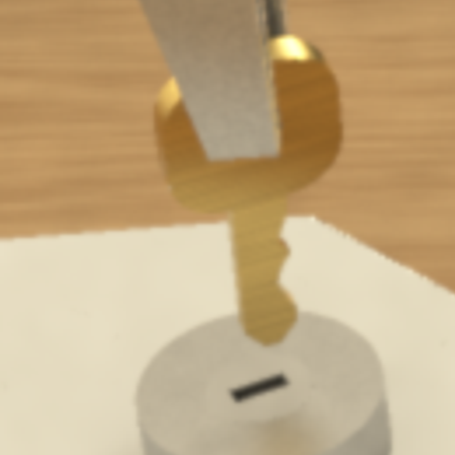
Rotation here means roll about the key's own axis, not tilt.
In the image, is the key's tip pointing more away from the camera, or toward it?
away

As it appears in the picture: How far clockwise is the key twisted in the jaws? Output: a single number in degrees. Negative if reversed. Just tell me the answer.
-25

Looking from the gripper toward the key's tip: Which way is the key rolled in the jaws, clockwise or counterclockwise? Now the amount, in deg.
counterclockwise, 25°
